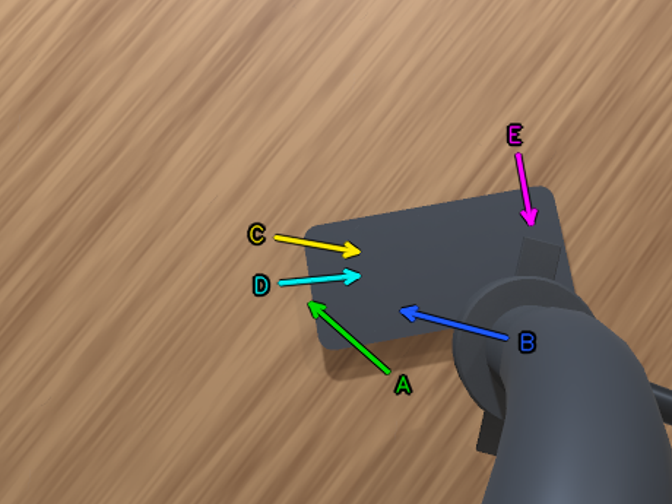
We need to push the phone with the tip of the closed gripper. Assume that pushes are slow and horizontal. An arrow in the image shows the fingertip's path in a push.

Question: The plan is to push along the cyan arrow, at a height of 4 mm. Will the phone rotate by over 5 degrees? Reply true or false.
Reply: false
